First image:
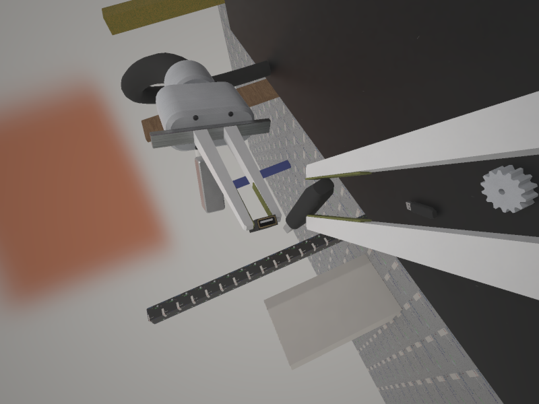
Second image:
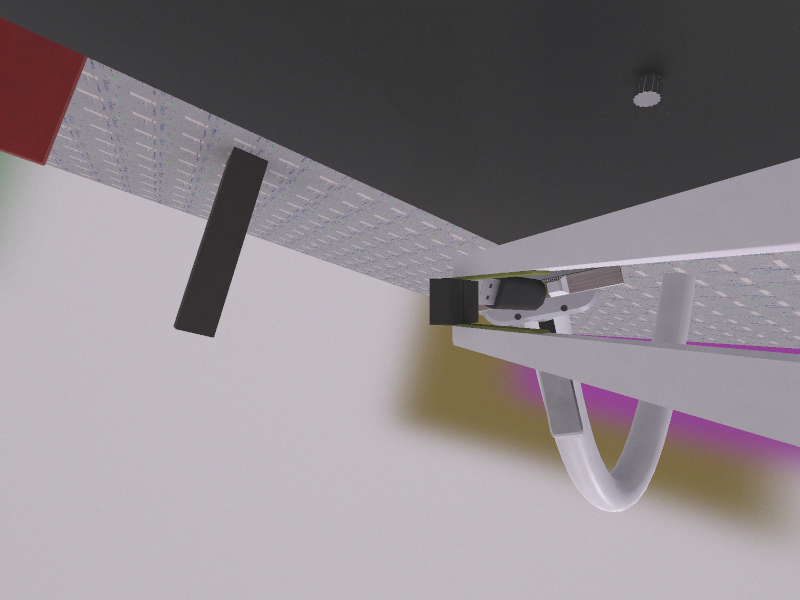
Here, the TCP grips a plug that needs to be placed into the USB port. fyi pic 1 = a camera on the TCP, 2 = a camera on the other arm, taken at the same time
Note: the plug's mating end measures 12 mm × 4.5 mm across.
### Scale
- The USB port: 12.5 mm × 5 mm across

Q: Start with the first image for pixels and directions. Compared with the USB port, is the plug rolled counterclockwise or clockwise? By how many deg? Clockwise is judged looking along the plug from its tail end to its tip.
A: counterclockwise, 17 deg
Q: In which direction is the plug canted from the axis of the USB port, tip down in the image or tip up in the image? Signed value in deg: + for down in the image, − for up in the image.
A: 15
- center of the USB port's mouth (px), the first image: (267, 221)
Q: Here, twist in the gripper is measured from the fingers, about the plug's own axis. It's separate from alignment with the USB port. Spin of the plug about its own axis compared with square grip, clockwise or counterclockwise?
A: counterclockwise
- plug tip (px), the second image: (477, 289)
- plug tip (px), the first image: (292, 226)
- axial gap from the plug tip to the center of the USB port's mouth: 27.4 mm
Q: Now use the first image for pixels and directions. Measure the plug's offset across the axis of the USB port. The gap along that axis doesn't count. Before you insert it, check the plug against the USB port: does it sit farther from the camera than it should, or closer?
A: Farther
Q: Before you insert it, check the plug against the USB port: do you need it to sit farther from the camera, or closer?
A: Closer
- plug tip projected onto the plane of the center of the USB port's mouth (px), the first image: (276, 230)
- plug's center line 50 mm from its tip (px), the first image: (321, 188)
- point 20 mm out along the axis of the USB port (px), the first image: (277, 217)
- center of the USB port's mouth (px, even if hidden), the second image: (468, 301)
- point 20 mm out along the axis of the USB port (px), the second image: (488, 301)
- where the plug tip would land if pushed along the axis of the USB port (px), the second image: (449, 287)
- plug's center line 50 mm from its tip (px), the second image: (536, 295)
